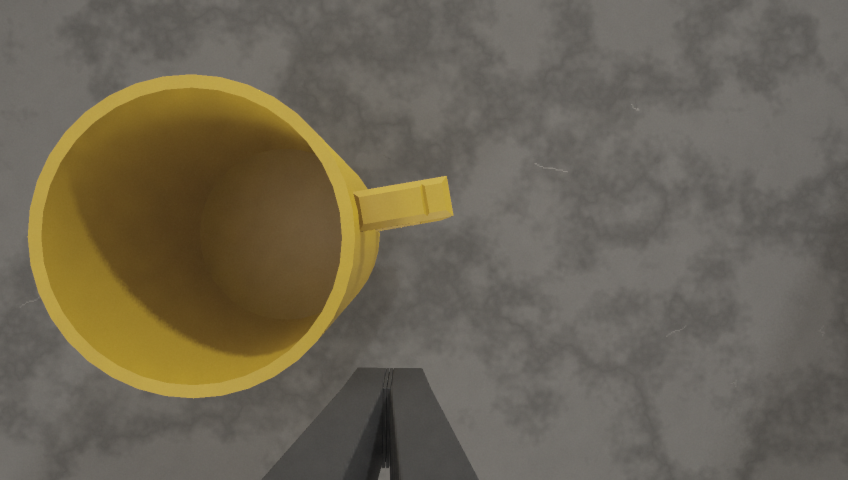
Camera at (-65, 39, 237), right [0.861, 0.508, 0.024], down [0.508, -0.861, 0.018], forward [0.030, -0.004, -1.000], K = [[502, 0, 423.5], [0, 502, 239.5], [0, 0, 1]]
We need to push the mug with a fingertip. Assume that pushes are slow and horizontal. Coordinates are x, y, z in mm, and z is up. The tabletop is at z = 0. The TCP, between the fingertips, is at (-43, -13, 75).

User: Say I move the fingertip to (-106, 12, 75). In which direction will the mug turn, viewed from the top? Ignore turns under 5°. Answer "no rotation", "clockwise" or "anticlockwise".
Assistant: no rotation

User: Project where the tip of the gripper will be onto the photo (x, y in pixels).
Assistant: (261, 237)

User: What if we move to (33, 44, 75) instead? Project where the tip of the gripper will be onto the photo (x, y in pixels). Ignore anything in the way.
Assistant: (679, 370)

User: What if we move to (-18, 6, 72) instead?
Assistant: (484, 388)

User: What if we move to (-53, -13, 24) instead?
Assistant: (376, 349)

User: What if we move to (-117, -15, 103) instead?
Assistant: (139, 307)
